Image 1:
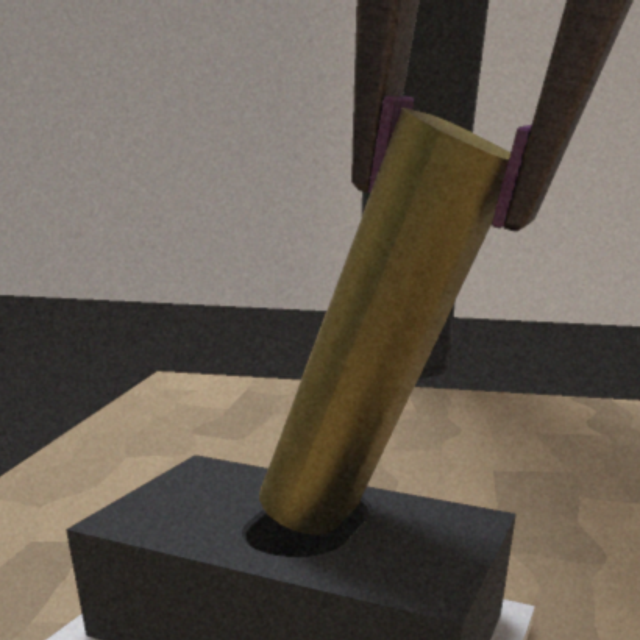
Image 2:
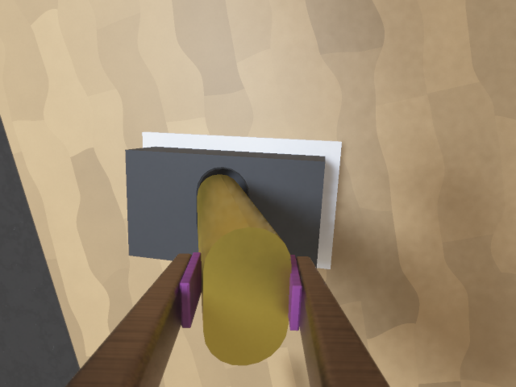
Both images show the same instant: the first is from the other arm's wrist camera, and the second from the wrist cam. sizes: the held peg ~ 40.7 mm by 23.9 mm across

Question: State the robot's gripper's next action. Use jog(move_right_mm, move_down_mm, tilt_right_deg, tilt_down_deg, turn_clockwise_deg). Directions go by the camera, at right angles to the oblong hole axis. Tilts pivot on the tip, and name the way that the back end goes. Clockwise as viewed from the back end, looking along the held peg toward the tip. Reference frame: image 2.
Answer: jog(-0.7, 0.5, -22, -1, 1)
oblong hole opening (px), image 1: (309,519)
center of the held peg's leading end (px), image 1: (312,495)
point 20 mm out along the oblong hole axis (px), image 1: (309,455)
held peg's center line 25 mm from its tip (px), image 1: (343,423)
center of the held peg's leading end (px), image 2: (219,211)
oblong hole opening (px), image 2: (222,209)
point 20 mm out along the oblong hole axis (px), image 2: (210,217)
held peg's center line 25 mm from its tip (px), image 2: (223,224)
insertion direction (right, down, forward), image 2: [0.19, -0.19, 0.96]
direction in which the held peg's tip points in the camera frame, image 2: [-0.19, -0.19, 0.96]
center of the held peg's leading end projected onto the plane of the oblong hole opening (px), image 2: (223,208)
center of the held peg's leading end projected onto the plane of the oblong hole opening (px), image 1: (312,518)
